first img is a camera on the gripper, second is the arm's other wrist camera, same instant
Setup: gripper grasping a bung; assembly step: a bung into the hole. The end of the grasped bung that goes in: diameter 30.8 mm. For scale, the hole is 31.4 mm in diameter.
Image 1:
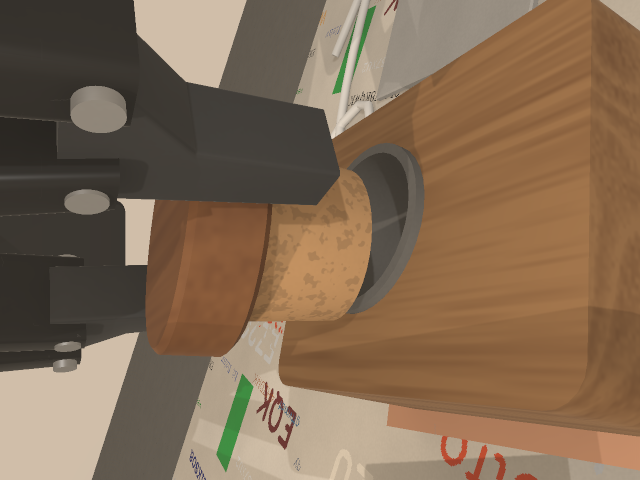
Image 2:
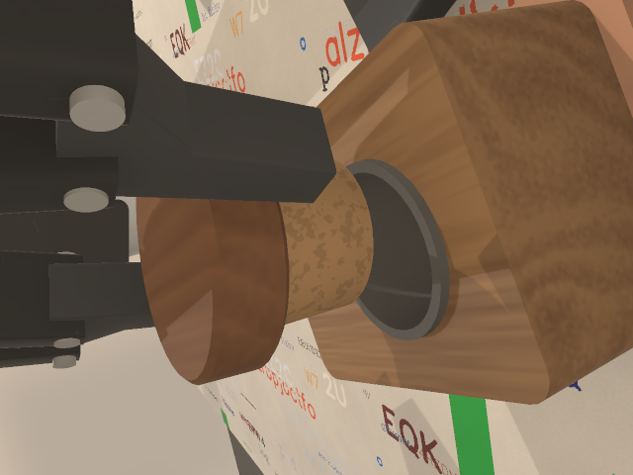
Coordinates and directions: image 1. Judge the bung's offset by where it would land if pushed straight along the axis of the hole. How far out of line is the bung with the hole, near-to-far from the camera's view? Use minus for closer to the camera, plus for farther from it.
-5 mm

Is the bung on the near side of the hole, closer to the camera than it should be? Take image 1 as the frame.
Yes

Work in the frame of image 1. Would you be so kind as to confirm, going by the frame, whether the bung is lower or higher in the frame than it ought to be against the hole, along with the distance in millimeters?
Lower, 5 mm

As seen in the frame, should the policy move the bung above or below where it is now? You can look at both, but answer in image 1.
Above

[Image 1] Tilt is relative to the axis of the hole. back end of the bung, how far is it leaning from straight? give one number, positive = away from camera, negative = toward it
+2°

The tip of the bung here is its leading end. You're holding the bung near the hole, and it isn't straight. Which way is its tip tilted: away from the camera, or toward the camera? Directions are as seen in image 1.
toward

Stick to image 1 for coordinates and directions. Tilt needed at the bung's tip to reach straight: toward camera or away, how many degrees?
Away, 2°

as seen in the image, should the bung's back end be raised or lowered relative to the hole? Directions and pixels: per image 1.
it should be raised.
